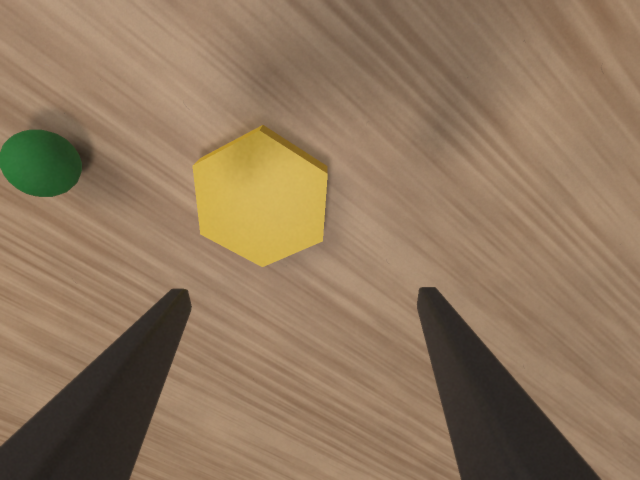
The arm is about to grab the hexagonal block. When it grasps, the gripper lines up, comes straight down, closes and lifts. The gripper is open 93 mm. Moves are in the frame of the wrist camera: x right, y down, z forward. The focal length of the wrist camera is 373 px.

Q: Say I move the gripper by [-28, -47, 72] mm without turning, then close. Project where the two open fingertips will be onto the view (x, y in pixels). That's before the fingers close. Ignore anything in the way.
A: [184, 201] and [338, 200]

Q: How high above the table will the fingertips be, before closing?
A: 8 mm

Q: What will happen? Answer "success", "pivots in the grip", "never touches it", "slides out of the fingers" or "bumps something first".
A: success

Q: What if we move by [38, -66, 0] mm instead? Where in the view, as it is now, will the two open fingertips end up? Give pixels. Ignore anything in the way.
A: [282, 138] and [511, 134]

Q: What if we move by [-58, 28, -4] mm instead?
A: [42, 371] and [274, 370]

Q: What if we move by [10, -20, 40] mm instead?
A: [236, 247] and [417, 245]
